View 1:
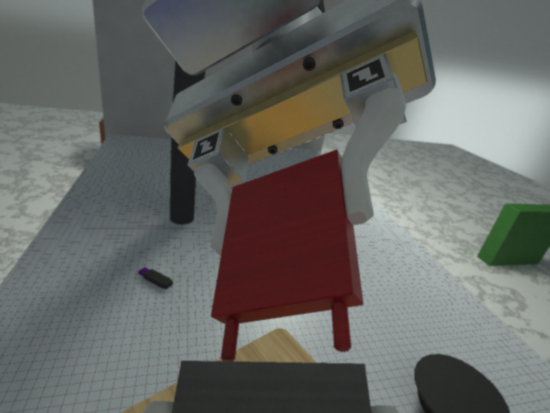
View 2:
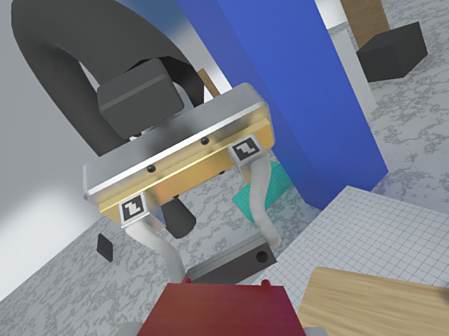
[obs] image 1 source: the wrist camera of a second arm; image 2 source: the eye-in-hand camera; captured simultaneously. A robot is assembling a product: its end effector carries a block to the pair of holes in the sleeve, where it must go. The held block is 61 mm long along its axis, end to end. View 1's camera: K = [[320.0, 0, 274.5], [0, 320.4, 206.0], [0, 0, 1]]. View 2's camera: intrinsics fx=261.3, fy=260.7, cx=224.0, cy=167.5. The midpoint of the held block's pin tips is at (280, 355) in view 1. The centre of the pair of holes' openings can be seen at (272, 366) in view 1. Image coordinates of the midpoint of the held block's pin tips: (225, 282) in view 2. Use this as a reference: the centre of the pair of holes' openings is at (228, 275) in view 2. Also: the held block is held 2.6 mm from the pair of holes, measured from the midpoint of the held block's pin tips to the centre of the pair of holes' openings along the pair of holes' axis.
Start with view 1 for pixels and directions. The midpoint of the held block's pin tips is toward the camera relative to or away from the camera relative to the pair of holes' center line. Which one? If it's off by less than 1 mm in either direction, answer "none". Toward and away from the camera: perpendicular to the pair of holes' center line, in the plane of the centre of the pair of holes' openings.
away
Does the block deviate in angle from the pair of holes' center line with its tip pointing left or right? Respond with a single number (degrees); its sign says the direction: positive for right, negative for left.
-2
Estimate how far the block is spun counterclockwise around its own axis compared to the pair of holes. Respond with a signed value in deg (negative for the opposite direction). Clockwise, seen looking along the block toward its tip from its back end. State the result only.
-28
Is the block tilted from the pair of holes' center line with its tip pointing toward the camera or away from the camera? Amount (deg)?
1° toward
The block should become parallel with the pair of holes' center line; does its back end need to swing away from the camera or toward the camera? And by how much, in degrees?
1° toward
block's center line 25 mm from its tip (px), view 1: (283, 264)
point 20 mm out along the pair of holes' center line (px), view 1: (274, 286)
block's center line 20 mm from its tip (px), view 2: (224, 307)
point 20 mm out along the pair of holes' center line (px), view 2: (227, 295)
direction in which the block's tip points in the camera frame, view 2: [0.03, 0.02, 1.00]
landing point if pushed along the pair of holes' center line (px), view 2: (226, 280)
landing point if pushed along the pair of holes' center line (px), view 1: (280, 367)
